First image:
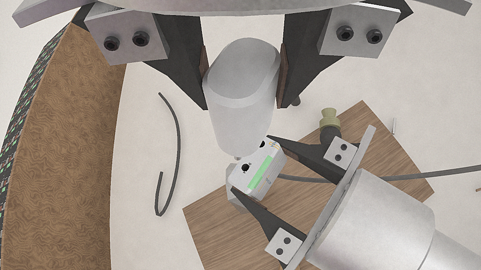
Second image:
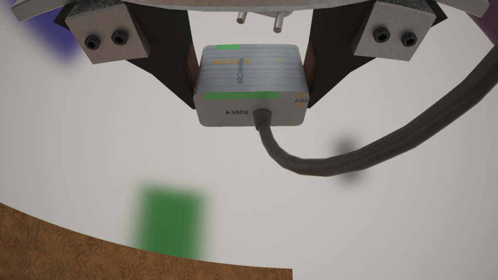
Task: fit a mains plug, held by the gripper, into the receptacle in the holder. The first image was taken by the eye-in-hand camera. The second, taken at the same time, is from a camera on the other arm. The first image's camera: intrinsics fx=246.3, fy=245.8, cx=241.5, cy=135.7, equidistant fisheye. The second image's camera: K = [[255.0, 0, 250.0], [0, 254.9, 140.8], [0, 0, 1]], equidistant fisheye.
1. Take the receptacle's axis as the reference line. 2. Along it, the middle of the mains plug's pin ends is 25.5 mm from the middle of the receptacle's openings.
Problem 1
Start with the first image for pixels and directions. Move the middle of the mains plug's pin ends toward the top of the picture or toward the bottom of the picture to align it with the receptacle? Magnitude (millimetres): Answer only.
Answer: 2.3 mm up
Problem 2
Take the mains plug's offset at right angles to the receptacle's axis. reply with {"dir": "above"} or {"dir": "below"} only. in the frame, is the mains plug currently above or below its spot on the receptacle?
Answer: {"dir": "below"}
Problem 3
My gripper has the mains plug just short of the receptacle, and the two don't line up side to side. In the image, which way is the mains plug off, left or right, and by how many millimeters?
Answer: Right, 3.3 mm
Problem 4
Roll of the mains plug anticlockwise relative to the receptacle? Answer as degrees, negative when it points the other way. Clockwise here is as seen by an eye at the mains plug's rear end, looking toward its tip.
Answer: 11
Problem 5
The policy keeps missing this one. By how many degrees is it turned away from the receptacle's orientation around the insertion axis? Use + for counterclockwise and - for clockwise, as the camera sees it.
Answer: 11°
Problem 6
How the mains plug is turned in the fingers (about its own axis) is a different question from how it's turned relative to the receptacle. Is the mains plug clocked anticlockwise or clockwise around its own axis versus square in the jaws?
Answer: Clockwise
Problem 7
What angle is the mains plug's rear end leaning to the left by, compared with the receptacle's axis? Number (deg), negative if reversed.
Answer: -19
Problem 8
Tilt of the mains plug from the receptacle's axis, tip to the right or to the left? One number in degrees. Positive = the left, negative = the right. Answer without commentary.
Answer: 19
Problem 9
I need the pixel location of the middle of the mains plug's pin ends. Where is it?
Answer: [245, 142]
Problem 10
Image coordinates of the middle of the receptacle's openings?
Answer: [253, 155]
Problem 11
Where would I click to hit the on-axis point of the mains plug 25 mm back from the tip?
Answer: [244, 120]
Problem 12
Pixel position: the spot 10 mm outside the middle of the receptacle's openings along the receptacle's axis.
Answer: [248, 150]
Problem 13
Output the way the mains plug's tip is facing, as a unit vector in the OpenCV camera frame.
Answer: [0.02, 0.44, 0.90]
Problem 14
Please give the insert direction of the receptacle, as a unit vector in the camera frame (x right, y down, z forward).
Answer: [0.34, 0.41, 0.84]
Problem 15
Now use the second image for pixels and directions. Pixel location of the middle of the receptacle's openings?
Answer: [260, 63]
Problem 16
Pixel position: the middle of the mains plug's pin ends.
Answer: [258, 26]
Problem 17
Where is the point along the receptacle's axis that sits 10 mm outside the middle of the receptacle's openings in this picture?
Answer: [259, 50]
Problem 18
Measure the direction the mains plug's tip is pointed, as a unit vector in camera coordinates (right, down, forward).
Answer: [-0.18, 0.94, -0.29]
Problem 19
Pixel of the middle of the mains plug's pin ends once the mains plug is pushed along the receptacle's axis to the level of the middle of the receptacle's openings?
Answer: [260, 56]
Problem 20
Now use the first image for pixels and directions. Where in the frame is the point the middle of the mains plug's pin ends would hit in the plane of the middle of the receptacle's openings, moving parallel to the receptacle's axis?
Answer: [258, 158]
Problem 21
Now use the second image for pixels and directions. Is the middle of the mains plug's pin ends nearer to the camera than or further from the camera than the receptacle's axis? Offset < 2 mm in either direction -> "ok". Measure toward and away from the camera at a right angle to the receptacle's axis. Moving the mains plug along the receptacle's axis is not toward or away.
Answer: Nearer
